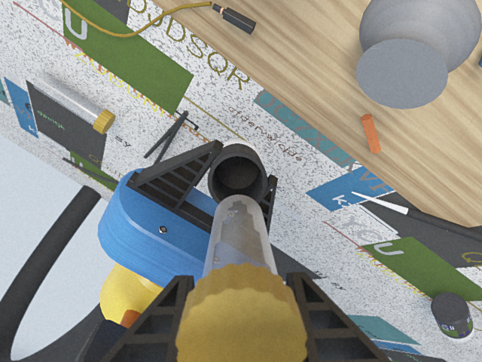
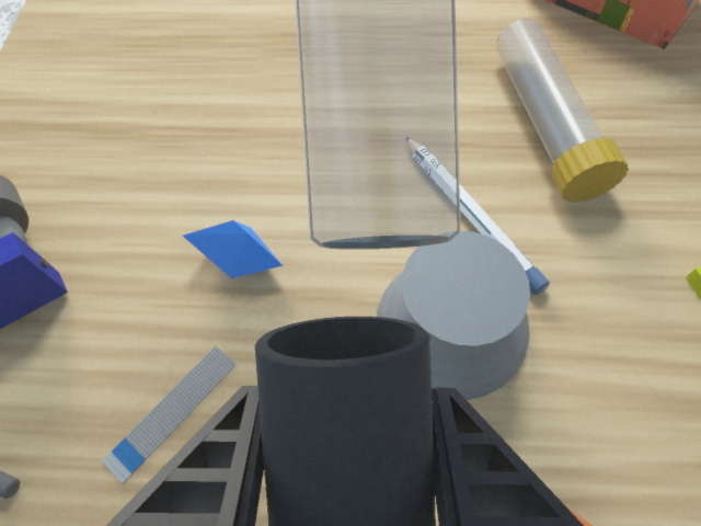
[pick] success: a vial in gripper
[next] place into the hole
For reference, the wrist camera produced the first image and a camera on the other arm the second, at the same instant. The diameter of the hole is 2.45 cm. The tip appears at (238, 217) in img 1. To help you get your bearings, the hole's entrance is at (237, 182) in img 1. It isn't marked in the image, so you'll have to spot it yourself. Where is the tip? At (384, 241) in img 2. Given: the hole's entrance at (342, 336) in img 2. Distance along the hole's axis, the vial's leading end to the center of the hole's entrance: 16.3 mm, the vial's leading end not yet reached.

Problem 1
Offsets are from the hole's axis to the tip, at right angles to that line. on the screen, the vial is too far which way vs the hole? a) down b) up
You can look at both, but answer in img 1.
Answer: a
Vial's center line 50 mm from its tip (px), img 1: (239, 267)
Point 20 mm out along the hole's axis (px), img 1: (237, 191)
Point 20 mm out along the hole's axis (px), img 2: (335, 214)
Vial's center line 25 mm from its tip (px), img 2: (376, 56)
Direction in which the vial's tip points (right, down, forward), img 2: [0.05, 0.99, 0.13]
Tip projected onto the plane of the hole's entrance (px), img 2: (389, 352)
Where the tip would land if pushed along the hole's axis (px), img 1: (238, 207)

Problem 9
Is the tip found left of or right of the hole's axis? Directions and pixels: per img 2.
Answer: Right
